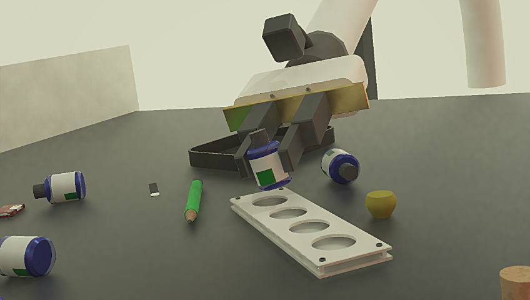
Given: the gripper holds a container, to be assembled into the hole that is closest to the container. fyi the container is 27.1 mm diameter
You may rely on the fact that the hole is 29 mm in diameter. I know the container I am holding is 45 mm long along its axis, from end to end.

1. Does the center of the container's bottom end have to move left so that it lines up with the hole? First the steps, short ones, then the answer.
Lower end at [276, 185], hole at [269, 200]
Gap along the axis ≈ 12.8 mm
Pushed straight in, it lands at [278, 201]
Its miss has a component of 8.6 px right
Scale that way ≈ 1.27 px/mm
Offset = 8.6 / 1.27 = 6.8 mm
Answer: yes

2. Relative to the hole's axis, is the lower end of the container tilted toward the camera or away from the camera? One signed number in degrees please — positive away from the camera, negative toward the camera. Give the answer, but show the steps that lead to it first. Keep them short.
If it were straight, the container would be seen about 75° from end-on
It's seen about 80° from end-on
Its top leans 80 - 75 = 5° away from the camera, so its lower end points toward the camera
Answer: -5

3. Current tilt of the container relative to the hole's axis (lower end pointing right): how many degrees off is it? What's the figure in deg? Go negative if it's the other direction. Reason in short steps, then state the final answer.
Lower end at [276, 185]
30 mm back along its center line: [263, 149]
If it were straight, that would be at [272, 148]
The difference has a component of 8.7 px left
At about 1.29 px/mm, that's 8.7 / 1.29 = 6.7 mm
Its top leans asin(6.7 / 30) = 13° that way, so its lower end points right
Answer: 13
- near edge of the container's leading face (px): [276, 188]
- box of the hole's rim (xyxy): [251, 195, 288, 206]
